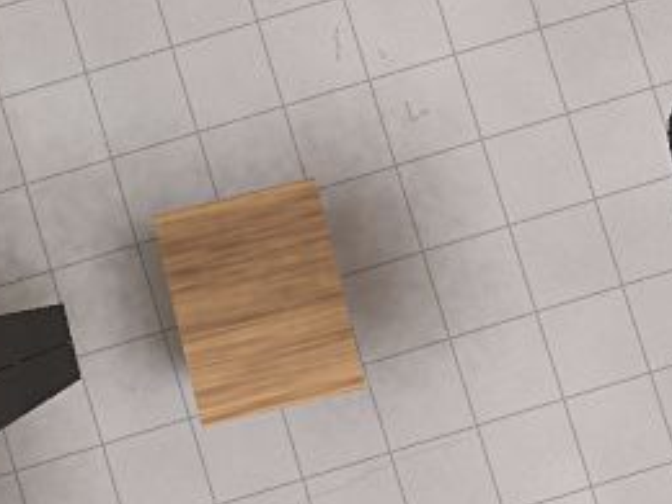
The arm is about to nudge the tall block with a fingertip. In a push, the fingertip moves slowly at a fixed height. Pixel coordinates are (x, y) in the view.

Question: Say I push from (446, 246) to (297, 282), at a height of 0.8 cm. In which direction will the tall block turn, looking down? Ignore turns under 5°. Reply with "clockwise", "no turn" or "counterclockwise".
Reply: no turn
